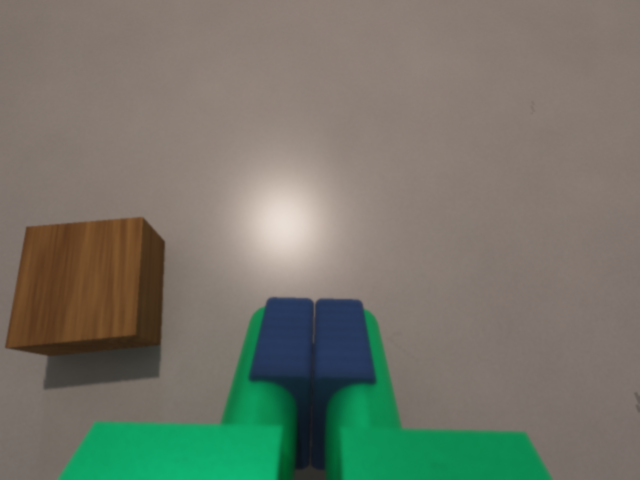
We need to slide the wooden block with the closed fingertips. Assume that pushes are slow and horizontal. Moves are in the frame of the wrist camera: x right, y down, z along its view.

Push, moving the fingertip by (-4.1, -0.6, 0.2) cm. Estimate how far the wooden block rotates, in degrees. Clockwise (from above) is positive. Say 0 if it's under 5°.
38

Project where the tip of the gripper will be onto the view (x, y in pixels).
(117, 309)
